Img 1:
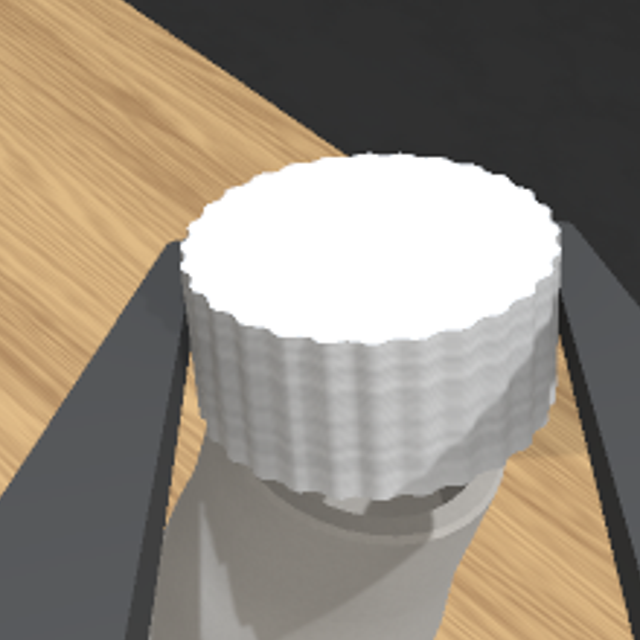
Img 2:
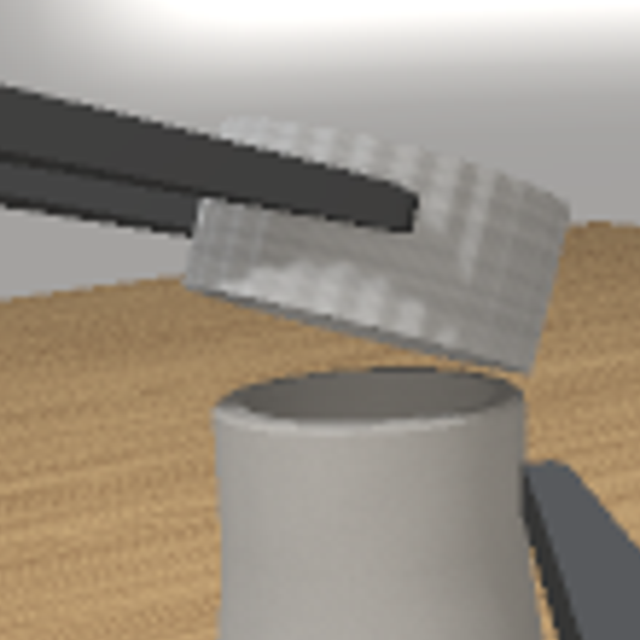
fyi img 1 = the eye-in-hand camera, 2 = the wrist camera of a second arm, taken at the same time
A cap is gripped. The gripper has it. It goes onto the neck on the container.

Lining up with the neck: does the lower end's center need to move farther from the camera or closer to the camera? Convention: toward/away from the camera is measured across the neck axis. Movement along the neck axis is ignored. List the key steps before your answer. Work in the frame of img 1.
Img 1: lower end at (376, 383), neck at (365, 416)
Img 2: lower end at (355, 330), neck at (368, 395)
Let g be the gap along the axis, d the offset away from img 1's camera, and s the offset to the right in img 1
s ≈ -0.2 mm
In img 1 it looks 4.3 mm out along the axis: 0.68 g + 0.73 d = 4.3
In img 2 it looks 8.0 mm out along the axis: 0.98 g - 0.12 d - 0.15 s = 8.0
Solving: g = 7.9 mm, d = -1.5 mm
So: farther
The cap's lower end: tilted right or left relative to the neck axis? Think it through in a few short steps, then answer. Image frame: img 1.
Lower end at (376, 383)
20 mm back along its center line: (369, 244)
If it were straight, that would be at (421, 269)
The difference has a component of 57.5 px left
At about 8.62 px/mm, that's 57.5 / 8.62 = 6.7 mm
Its upper end leans asin(6.7 / 20) = 20° that way, so its lower end points right
So: right
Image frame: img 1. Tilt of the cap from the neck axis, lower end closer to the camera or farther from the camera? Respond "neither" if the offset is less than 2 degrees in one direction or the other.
closer
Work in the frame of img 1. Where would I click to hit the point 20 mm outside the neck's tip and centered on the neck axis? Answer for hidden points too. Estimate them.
(407, 309)
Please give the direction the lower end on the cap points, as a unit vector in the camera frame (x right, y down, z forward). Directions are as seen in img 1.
[0.05, 0.86, 0.51]
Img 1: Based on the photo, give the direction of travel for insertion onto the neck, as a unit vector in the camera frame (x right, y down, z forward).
[-0.25, 0.71, 0.66]
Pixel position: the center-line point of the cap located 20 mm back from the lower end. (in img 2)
(394, 173)
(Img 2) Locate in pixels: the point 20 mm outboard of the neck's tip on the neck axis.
(359, 233)
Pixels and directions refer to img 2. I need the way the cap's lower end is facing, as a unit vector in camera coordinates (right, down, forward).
[-0.24, 0.97, 0.07]
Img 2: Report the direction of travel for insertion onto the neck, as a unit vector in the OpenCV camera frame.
[0.07, 0.97, 0.25]
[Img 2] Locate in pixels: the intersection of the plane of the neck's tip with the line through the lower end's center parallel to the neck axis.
(359, 393)
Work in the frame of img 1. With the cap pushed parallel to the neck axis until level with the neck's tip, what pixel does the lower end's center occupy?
(360, 423)
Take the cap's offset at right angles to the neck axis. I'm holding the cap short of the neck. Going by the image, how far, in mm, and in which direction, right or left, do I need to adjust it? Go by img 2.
1.1 mm, right
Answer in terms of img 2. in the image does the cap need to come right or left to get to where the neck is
right
